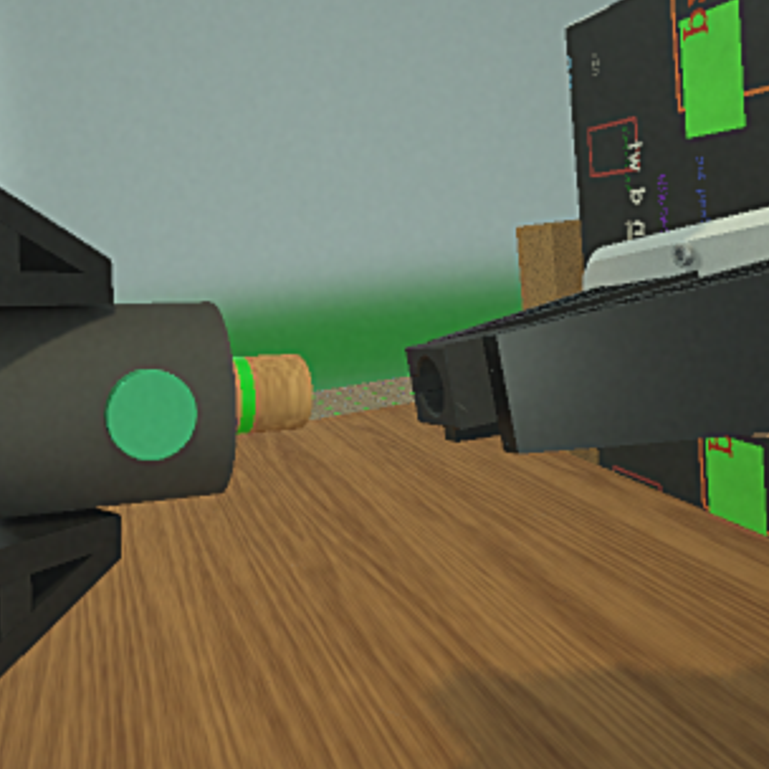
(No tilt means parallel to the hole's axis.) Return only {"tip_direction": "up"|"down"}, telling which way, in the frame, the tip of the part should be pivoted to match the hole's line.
{"tip_direction": "up"}
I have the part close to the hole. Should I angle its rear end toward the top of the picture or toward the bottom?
Bottom
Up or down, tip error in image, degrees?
Down 7°
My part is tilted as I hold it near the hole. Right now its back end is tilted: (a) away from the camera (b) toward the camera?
b
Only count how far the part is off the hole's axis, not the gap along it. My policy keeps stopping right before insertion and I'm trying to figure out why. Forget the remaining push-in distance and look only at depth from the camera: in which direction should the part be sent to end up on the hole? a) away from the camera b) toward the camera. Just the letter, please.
a
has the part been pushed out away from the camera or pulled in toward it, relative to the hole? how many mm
pulled in toward the camera, 28.9 mm
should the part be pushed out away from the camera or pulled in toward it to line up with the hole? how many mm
pushed out away from the camera, 28.9 mm
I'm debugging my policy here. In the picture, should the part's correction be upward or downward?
Downward
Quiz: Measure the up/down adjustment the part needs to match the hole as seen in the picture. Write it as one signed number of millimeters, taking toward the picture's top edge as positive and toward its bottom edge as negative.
-2.8 mm
